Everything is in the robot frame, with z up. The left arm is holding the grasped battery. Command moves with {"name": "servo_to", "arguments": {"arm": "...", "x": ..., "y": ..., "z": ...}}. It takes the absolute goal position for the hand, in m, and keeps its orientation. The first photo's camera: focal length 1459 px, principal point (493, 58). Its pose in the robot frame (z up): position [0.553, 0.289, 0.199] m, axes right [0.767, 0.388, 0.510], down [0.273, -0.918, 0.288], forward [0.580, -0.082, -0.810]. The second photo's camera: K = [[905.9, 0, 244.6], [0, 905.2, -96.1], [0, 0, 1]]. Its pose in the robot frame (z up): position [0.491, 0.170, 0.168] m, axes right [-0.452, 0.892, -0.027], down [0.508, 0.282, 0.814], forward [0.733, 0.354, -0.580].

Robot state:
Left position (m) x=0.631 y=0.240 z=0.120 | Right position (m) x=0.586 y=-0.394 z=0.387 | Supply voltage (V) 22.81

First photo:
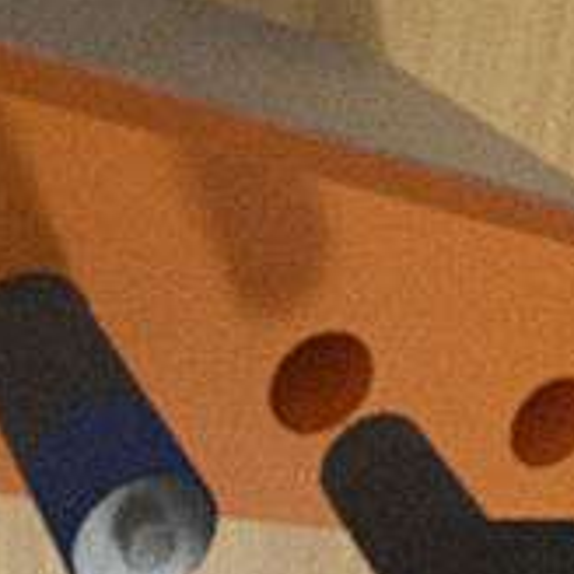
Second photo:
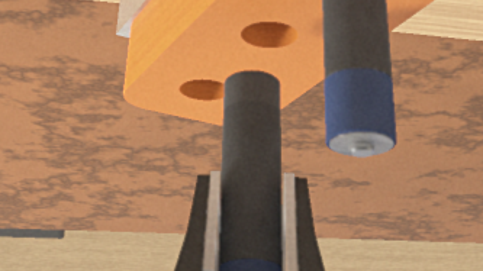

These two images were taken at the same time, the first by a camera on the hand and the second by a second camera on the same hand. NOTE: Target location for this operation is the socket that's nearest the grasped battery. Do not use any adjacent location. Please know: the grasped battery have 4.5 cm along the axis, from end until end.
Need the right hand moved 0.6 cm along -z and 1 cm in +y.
{"name": "servo_to", "arguments": {"arm": "right", "x": 0.586, "y": -0.384, "z": 0.381}}
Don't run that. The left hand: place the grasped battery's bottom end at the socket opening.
{"name": "servo_to", "arguments": {"arm": "left", "x": 0.629, "y": 0.243, "z": 0.110}}
